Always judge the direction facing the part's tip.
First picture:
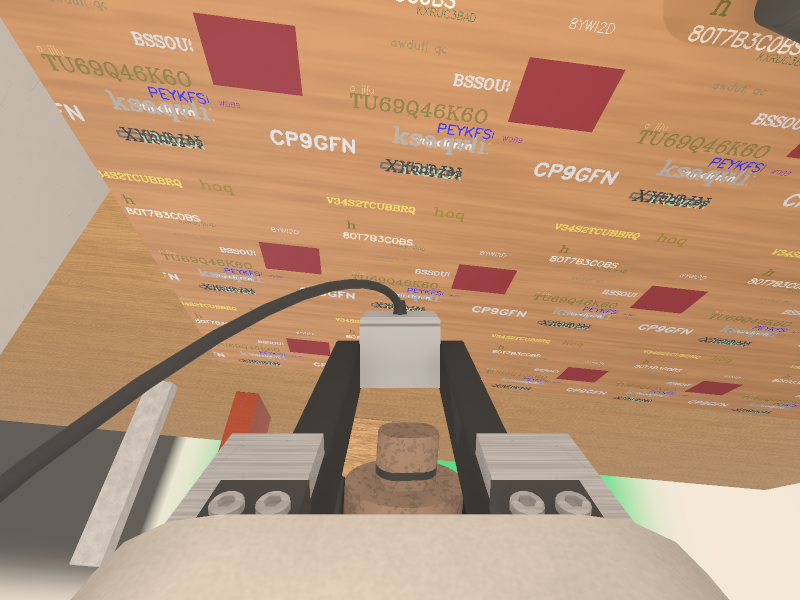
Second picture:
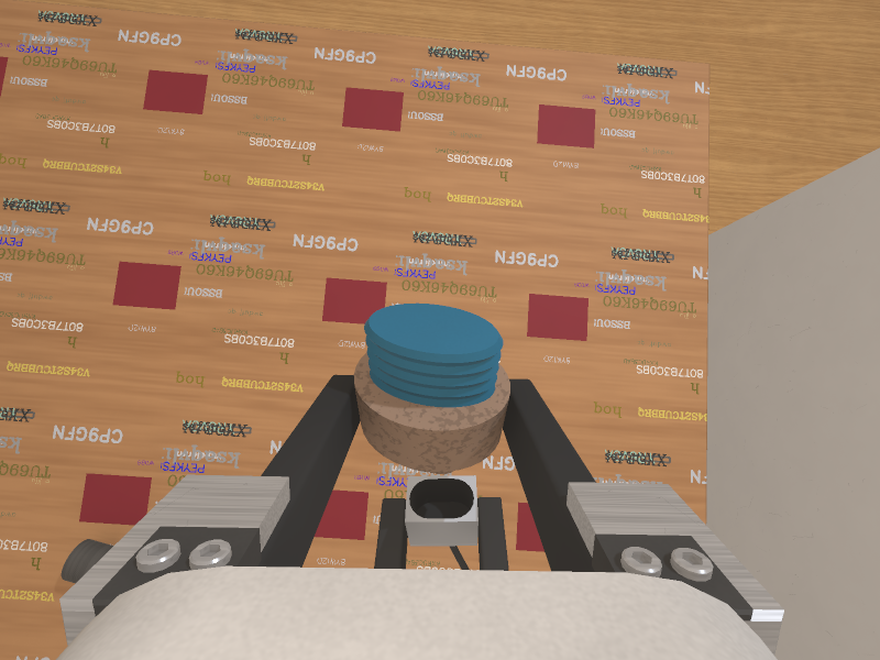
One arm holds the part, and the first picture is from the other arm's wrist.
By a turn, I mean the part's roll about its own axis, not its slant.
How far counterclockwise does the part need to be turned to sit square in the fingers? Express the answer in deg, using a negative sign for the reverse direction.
-10
